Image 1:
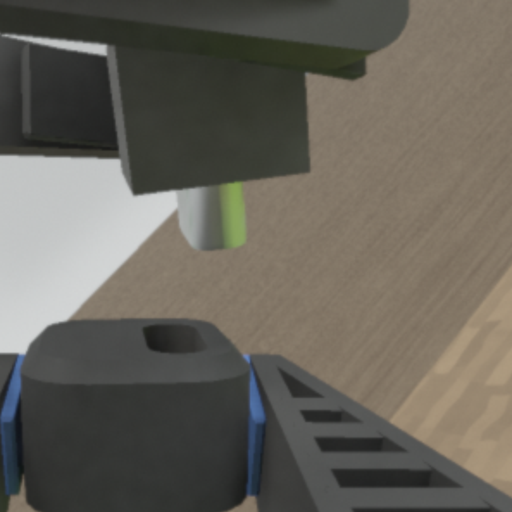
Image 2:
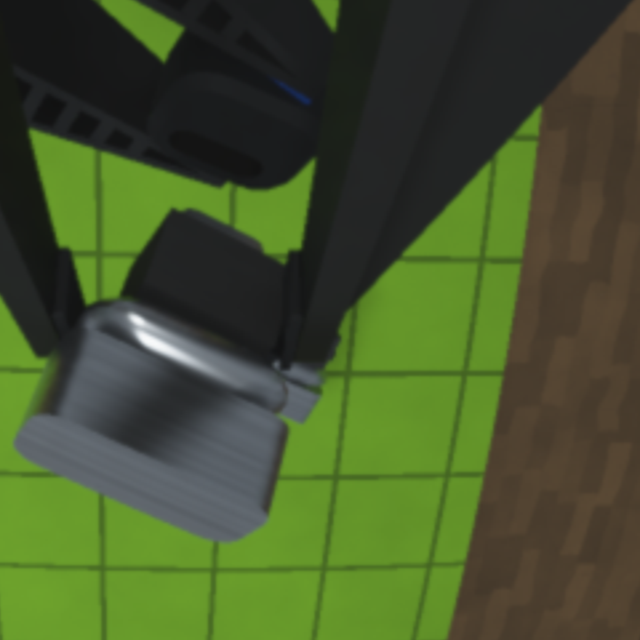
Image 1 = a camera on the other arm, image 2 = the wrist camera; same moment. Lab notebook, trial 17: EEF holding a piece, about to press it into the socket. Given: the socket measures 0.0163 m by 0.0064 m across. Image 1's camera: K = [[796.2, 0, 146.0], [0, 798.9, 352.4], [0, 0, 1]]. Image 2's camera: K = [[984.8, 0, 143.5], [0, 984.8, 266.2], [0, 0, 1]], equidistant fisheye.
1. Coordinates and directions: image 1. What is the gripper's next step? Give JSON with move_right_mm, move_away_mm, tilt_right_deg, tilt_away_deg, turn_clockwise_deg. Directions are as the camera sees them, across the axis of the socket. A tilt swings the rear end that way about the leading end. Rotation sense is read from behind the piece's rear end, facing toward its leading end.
{"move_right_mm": -4.3, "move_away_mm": -5.8, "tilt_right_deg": 6, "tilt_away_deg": 7, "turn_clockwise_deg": 1}
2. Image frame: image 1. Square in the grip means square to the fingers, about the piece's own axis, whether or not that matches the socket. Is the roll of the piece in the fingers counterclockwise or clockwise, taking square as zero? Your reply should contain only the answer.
clockwise
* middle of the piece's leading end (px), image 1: [211, 235]
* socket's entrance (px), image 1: [173, 337]
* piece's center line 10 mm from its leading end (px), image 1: [203, 146]
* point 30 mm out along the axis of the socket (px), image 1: [174, 49]
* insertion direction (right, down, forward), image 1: [0.00, 0.98, 0.22]
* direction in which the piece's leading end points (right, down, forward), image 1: [0.12, 0.94, 0.33]
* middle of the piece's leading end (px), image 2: [220, 234]
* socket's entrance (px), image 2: [215, 154]
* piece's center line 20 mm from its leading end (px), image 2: [188, 332]
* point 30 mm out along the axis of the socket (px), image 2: [177, 317]
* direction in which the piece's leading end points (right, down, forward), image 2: [0.28, -0.75, 0.60]
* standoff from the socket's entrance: 11 mm
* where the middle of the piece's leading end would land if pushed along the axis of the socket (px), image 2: [232, 180]
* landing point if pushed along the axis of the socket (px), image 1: [210, 327]
